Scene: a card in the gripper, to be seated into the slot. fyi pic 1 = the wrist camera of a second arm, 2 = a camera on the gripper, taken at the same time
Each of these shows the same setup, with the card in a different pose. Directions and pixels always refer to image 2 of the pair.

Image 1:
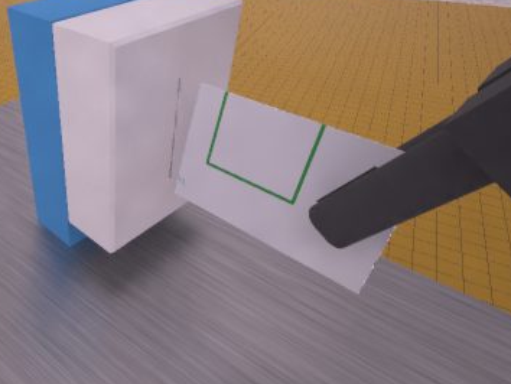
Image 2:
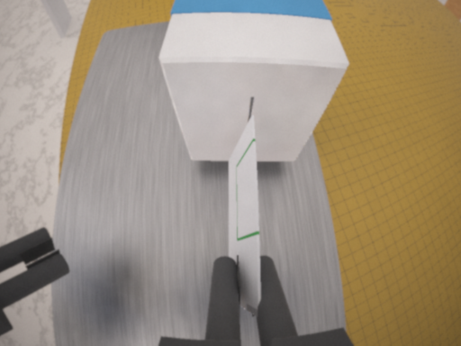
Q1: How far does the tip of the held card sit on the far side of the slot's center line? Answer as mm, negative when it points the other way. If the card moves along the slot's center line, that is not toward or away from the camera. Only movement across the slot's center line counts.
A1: -2.7
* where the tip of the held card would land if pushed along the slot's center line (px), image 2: [238, 123]

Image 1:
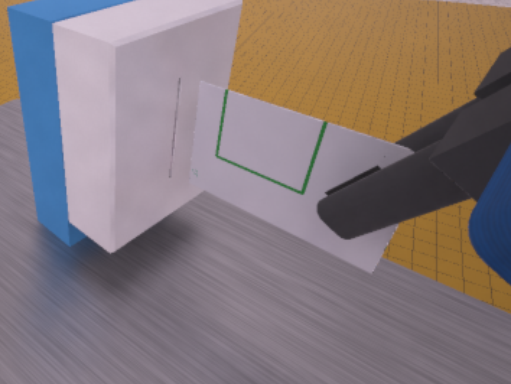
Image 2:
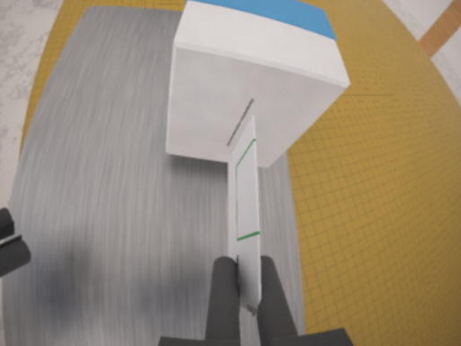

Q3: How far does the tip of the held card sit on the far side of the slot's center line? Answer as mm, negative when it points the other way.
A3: -2.6
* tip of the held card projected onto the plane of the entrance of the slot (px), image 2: [239, 124]

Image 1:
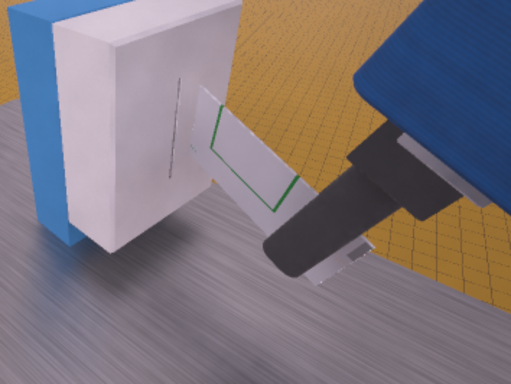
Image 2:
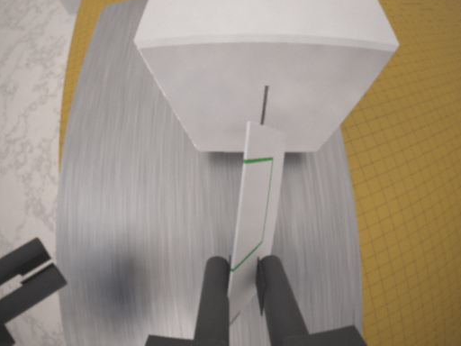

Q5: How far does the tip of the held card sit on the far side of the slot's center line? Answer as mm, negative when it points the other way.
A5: -6.8
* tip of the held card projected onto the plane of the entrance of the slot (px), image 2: [270, 111]
